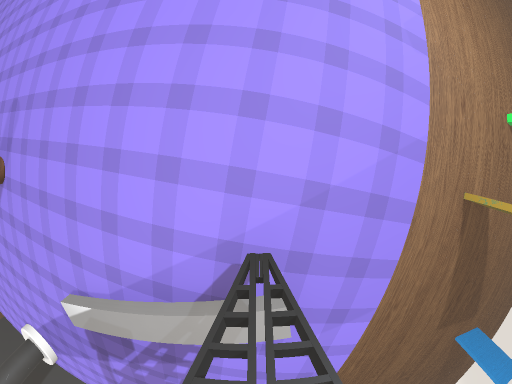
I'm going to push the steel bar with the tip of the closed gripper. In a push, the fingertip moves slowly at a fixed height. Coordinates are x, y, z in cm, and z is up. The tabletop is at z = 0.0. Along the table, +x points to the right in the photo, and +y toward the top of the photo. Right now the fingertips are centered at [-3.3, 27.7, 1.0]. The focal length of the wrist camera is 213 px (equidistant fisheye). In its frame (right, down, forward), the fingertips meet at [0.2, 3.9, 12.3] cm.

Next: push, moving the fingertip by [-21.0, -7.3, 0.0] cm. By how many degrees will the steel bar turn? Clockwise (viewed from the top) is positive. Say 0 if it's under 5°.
0

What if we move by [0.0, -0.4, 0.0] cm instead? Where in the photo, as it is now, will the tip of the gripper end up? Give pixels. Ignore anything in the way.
[258, 263]

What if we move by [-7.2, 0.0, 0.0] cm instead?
[148, 251]

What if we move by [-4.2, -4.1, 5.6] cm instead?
[173, 368]

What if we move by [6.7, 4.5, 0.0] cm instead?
[370, 181]

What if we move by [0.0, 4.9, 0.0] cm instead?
[259, 174]
